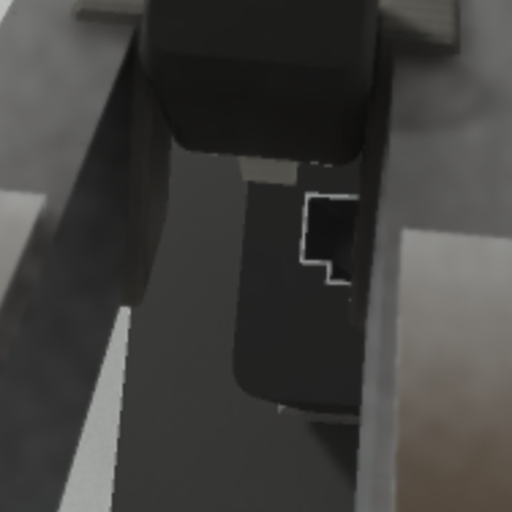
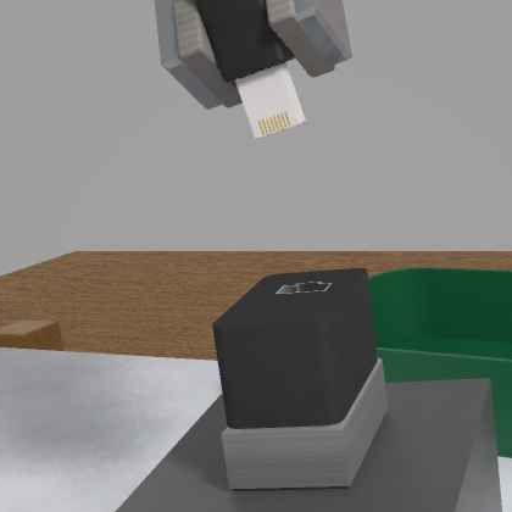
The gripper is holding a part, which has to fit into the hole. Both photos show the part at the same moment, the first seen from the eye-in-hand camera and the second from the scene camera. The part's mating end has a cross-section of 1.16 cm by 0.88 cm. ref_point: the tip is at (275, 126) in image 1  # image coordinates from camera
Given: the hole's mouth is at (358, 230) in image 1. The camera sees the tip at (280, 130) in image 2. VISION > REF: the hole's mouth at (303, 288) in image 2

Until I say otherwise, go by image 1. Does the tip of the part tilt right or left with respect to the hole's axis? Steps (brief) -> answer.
Tip at (275, 126)
30 mm back along its center line: (267, 58)
If it were straight, that would be at (188, 51)
The difference has a component of 76.9 px right
At about 12.01 px/mm, that's 76.9 / 12.01 = 6.4 mm
Its back end leans asin(6.4 / 30) = 12° that way, so its tip points left
So: Left
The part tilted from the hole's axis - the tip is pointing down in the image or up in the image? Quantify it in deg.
1 deg up
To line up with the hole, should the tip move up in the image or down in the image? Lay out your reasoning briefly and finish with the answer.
Tip at (275, 126), hole at (358, 230)
Gap along the axis ≈ 40.6 mm
Pushed straight in, it lands at (357, 197)
Its miss has a component of 33.9 px up in the image
Scale that way ≈ 8.61 px/mm
Offset = 33.9 / 8.61 = 3.9 mm
So: Down
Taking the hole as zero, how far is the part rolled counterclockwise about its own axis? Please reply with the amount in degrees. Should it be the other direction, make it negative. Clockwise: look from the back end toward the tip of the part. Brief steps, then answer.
Across its tip, its midline runs from (215, 120) to (335, 132)
Matched to the hole, that would run from (214, 121) to (335, 131)
So it's rolled about 1° clockwise
So: -1
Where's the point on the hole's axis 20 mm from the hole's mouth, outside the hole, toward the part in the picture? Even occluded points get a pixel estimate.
(321, 202)
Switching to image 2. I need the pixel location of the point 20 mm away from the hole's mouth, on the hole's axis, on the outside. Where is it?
(293, 211)
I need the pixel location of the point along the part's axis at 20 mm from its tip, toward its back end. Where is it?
(253, 50)
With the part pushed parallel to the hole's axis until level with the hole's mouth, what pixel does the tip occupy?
(301, 292)
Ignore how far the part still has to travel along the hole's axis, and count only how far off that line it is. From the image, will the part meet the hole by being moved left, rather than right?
No
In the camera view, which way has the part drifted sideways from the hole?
To the left
